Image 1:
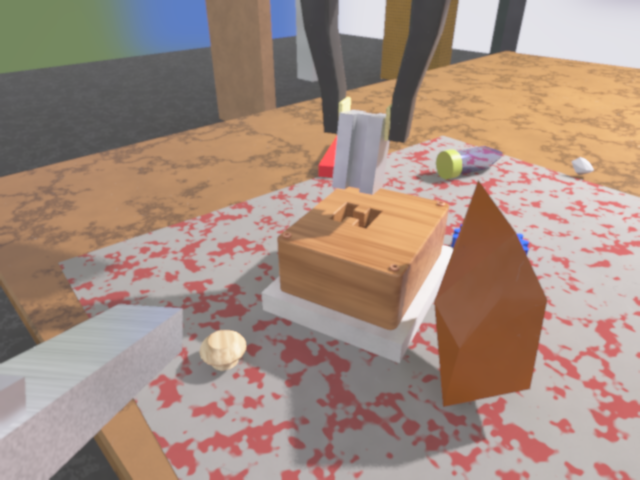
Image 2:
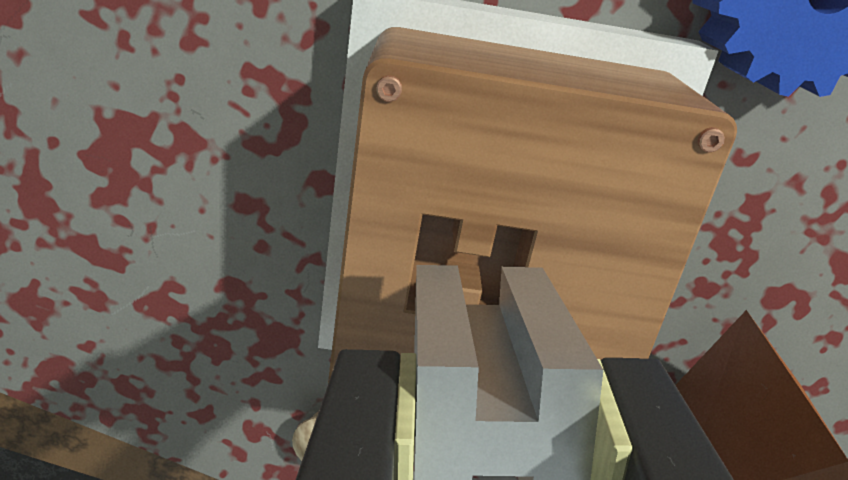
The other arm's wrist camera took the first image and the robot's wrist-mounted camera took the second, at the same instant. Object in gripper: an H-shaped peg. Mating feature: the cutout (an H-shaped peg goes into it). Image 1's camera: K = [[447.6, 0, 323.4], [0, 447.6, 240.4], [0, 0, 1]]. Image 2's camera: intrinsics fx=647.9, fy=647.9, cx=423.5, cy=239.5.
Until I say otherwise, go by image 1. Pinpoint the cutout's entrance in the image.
[355, 214]
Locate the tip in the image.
[358, 186]
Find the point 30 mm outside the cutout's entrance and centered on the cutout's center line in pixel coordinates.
[357, 169]
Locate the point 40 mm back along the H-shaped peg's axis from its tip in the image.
[366, 118]
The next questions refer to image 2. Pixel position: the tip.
[476, 324]
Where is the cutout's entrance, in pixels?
[468, 272]
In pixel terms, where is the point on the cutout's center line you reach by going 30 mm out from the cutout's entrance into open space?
[476, 354]
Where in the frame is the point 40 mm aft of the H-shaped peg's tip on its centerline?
[502, 438]
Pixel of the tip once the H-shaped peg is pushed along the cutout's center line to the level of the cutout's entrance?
[471, 275]
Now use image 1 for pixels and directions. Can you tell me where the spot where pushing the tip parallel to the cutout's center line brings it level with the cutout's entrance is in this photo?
[356, 215]
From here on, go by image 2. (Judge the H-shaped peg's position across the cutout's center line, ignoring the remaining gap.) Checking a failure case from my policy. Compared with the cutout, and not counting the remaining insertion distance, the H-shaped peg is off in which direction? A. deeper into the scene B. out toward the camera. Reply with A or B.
A
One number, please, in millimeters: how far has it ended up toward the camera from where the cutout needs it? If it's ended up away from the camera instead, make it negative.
-1 mm
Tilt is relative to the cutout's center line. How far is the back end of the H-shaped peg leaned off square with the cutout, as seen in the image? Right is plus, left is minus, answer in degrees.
3°
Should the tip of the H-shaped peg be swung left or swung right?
It should be swung right.
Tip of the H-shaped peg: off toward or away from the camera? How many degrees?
Away, 11°
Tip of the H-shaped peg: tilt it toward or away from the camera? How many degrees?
Toward, 11°
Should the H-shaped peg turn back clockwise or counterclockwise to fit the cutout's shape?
clockwise
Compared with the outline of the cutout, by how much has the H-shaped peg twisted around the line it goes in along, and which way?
Anticlockwise, 7°.
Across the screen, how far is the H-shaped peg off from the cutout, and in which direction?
1 mm to the right
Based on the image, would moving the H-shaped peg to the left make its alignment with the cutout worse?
No
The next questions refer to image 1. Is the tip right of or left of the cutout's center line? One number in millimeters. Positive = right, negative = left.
1
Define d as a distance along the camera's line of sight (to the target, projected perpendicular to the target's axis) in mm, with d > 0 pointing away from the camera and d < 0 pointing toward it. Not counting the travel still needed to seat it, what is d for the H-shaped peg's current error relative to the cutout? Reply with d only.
-1
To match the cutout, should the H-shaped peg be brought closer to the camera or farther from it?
Farther
